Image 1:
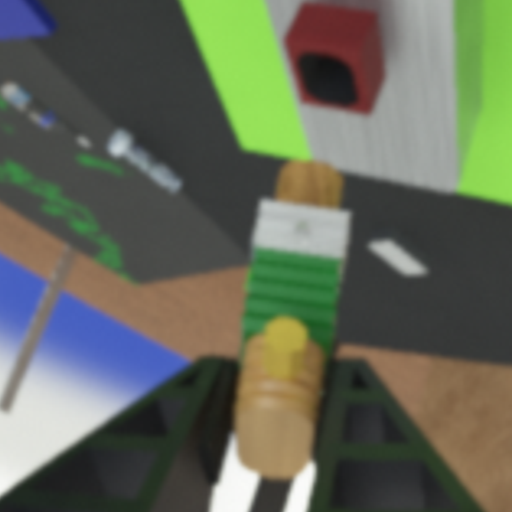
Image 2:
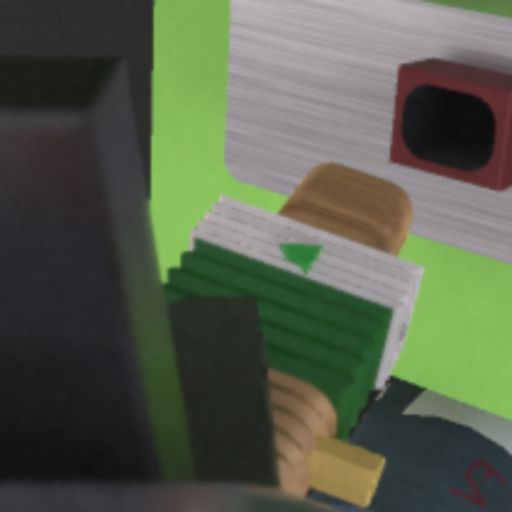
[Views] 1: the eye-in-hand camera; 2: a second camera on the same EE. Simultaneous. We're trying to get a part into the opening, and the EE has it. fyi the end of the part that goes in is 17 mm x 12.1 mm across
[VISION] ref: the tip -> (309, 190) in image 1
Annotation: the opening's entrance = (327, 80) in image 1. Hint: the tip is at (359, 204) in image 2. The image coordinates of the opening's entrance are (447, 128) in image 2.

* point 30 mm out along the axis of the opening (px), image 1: (279, 194)
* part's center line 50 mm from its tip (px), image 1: (277, 411)
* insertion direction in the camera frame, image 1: [0.26, -0.88, 0.41]
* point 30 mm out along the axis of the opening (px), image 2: (346, 160)
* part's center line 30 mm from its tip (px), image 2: (280, 324)
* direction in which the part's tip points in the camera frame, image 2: [0.27, -0.54, 0.80]
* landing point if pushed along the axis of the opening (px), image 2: (453, 167)
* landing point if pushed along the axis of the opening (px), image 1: (354, 79)
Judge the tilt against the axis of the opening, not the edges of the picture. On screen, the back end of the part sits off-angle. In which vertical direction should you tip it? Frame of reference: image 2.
Up
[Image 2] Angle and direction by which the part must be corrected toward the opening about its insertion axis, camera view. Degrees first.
12.3° counterclockwise
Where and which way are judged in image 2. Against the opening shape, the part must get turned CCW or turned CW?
CCW
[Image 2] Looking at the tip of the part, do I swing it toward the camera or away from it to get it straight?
Toward
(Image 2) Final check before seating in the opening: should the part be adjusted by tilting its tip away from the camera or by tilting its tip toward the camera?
It should be adjusted by tilting its tip 5.5° toward the camera.
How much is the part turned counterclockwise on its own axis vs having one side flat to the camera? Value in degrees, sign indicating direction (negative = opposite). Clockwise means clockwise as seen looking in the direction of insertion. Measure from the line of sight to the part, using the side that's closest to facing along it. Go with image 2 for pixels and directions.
17.4
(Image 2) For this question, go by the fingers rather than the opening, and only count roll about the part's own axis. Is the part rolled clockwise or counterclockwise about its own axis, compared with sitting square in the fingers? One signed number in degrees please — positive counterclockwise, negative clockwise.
-12.3
